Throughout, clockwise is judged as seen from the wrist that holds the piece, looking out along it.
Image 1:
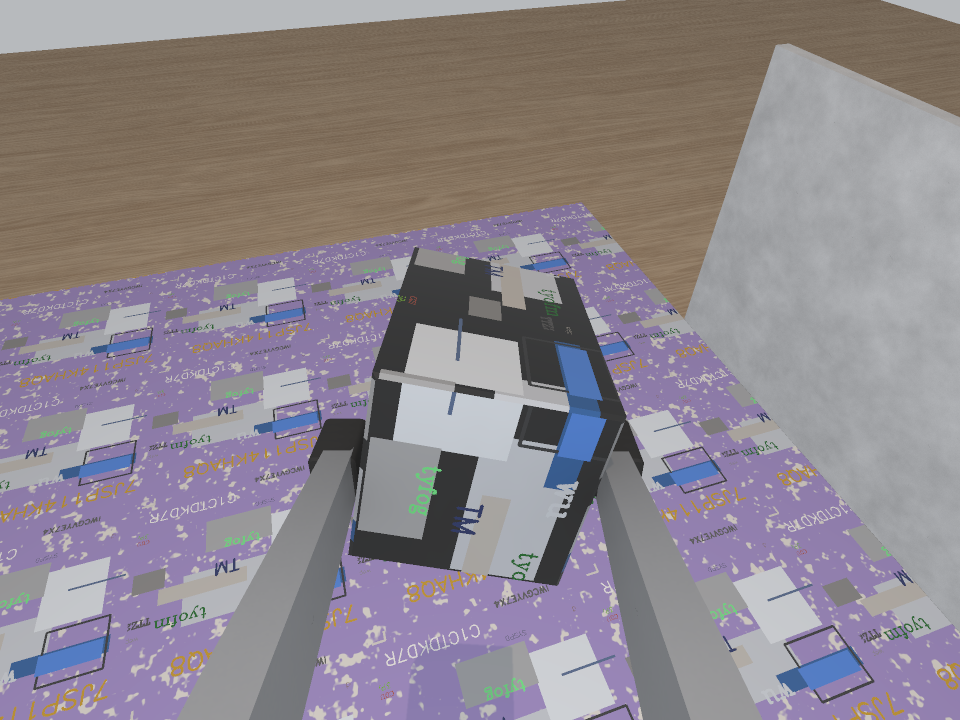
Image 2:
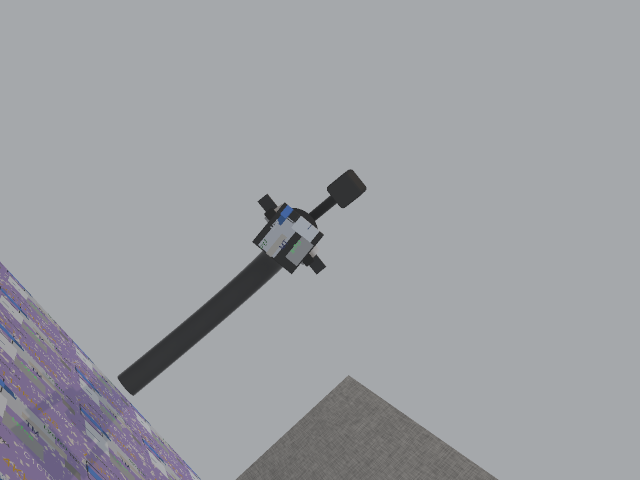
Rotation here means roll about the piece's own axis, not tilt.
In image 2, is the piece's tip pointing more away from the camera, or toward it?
Toward
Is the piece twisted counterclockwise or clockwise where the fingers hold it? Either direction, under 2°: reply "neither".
Clockwise
